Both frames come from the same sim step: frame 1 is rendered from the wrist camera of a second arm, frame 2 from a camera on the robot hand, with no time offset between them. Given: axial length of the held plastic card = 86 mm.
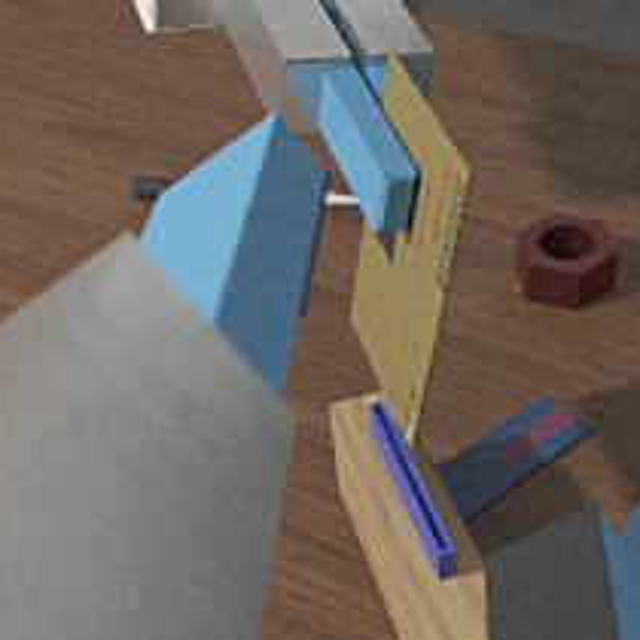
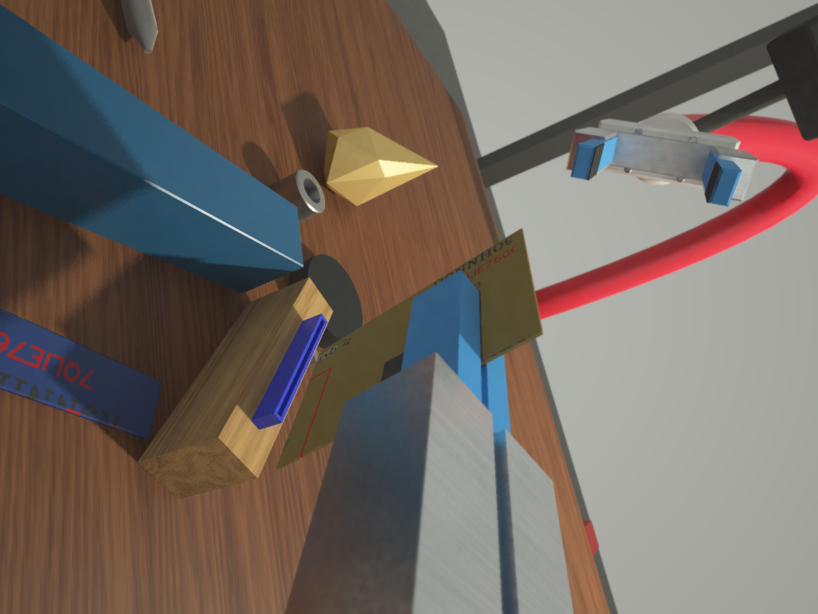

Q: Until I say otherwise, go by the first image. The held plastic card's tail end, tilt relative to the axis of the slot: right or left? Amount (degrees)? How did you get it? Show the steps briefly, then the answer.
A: Tip at [380, 381]
50 mm back along its center line: [406, 234]
If it were straight, that would be at [369, 235]
The difference has a component of 36.8 px right
At about 4.03 px/mm, that's 36.8 / 4.03 = 9.1 mm
Its tail end leans asin(9.1 / 50) = 10° that way, so its tip points left
Answer: right, 10°
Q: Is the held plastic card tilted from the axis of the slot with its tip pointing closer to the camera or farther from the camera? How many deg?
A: 0°
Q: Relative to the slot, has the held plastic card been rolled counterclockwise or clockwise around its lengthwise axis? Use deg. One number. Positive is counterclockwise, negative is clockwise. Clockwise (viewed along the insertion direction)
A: 0
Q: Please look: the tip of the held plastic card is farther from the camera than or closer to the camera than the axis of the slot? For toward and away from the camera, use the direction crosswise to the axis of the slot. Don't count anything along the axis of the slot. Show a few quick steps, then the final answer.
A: The first image: tip at [380, 381], slot at [409, 473]
The second image: tip at [301, 403], slot at [304, 361]
Let g be the gap along the axis, d the offset away from the first image's camera, and s the offset to the right in the first image
s ≈ -6.1 mm
In the first image it looks 25.6 mm out along the axis: 0.68 g + 0.74 d + 0.01 s = 25.6
In the second image it looks -4.9 mm out along the axis: 0.83 g - 0.54 d - 0.15 s = -4.9
Solving: g = 9.7 mm, d = 25.7 mm
Answer: farther
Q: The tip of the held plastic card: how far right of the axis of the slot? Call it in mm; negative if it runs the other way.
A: -6.1
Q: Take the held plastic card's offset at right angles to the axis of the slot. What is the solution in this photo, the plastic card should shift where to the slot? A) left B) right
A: B
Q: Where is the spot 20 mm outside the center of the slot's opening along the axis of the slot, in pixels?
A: [406, 420]
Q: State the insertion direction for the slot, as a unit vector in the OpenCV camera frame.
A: [0.10, 0.73, 0.68]
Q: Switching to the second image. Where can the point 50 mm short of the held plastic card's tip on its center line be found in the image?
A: [422, 334]
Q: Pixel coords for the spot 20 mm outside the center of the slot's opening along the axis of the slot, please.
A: [348, 346]
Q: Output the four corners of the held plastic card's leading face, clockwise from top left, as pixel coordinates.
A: [319, 353], [321, 355], [279, 466], [277, 464]
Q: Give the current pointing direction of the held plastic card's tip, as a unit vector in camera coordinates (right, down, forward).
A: [-0.78, 0.47, 0.40]
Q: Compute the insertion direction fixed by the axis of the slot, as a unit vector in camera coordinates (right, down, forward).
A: [-0.87, 0.32, 0.37]
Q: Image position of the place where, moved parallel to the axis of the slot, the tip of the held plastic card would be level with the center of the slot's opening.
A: [278, 410]
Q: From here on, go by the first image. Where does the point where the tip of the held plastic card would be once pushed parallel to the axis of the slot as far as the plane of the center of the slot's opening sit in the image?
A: [382, 407]
